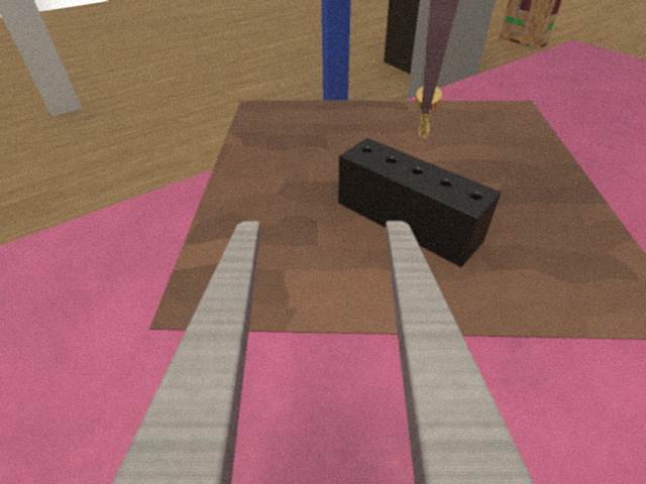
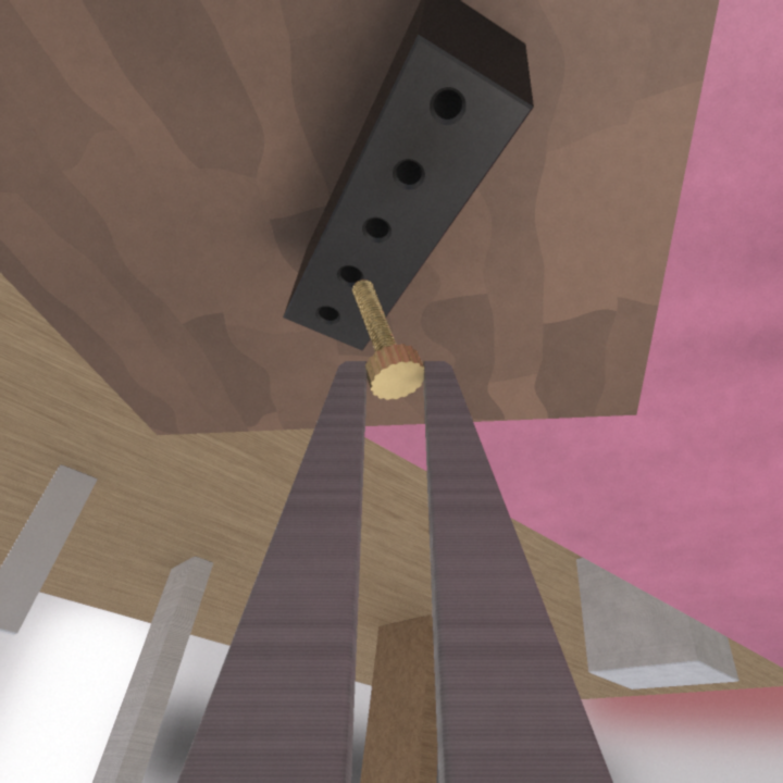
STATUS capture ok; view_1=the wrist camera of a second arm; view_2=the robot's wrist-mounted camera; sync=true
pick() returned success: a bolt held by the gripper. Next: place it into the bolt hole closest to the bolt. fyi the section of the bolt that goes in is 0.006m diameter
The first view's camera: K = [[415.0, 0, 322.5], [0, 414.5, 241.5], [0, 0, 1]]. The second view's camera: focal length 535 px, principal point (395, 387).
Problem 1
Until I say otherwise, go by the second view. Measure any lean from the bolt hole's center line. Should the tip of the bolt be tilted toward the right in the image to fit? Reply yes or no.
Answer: yes
